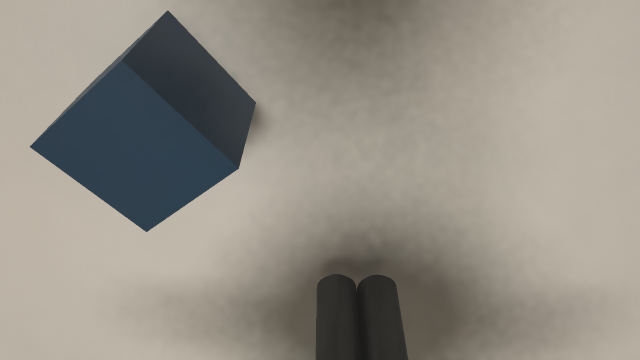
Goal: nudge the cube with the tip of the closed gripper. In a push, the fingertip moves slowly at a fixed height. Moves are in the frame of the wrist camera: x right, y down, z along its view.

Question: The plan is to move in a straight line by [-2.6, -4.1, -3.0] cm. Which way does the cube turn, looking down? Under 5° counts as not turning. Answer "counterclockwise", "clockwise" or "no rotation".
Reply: counterclockwise

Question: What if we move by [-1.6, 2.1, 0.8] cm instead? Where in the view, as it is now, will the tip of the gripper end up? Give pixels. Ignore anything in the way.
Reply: [297, 358]

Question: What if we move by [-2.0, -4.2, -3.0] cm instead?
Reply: [264, 109]
